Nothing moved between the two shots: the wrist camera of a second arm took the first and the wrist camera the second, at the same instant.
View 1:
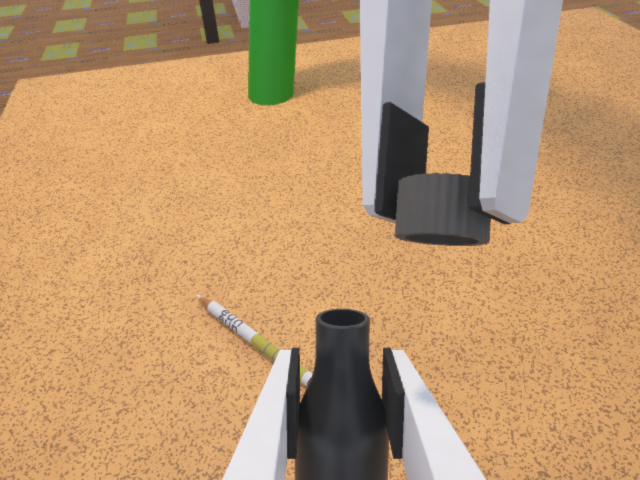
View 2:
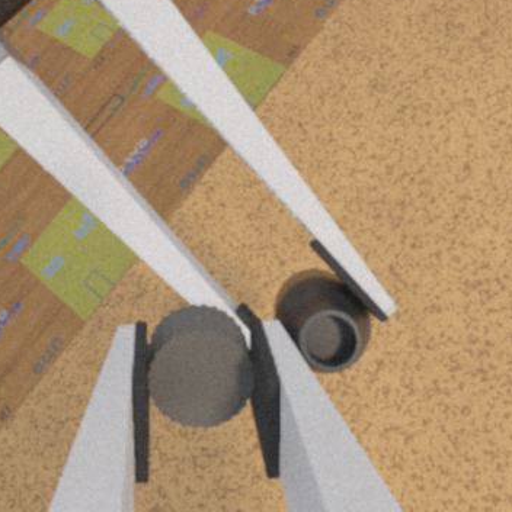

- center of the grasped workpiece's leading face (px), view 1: (441, 239)
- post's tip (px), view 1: (342, 317)
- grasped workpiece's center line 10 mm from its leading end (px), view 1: (444, 191)
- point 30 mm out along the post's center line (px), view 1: (343, 195)
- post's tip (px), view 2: (330, 340)
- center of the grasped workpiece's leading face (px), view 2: (197, 350)
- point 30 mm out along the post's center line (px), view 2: (342, 365)
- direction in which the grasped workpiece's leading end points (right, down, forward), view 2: [-0.03, -0.22, 0.98]
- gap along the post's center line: 23.4 mm
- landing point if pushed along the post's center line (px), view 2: (208, 333)
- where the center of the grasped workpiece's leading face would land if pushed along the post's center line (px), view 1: (435, 348)
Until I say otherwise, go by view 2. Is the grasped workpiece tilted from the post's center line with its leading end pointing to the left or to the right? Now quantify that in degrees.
left, 9°
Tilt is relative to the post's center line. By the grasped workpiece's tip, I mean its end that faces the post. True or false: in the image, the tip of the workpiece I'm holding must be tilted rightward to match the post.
True
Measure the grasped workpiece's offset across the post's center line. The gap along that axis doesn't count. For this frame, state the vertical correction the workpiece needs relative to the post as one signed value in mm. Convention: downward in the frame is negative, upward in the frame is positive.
-1.0 mm
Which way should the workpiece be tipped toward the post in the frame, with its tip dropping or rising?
dropping
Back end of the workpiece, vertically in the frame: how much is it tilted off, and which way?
18°, down
